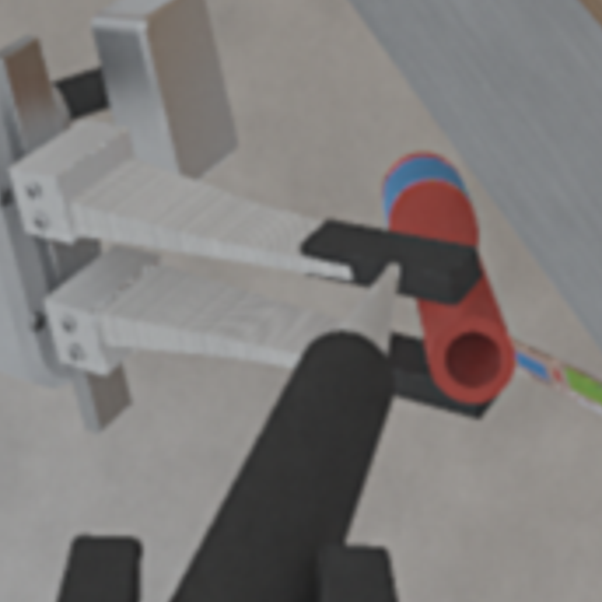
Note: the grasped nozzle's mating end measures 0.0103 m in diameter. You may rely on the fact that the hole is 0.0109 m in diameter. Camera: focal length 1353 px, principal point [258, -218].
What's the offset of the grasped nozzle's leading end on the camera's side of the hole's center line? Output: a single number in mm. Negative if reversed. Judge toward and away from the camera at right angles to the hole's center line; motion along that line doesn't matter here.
+25.0
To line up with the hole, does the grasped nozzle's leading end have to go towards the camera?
No
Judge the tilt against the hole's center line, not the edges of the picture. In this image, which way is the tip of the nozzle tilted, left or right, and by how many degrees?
Right, 11 degrees
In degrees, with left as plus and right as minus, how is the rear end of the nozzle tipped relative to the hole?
+11°
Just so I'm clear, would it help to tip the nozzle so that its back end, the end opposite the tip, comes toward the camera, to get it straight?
No
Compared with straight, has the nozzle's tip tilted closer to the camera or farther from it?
Farther from the camera.
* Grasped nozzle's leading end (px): [393, 269]
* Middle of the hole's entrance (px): [473, 359]
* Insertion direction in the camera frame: [0.02, -0.03, 1.00]
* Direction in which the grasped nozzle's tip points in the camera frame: [0.24, 0.03, 0.97]
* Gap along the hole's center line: 12.1 mm
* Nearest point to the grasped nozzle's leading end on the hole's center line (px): [482, 390]
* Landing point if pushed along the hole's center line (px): [388, 244]
